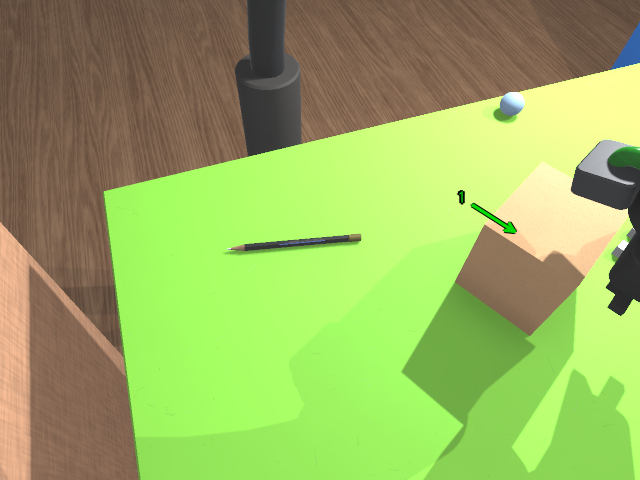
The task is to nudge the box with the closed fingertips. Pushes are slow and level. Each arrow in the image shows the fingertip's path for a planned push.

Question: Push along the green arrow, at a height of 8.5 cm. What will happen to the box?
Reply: It slides, and turns counterclockwise by about 10° (seen from above).
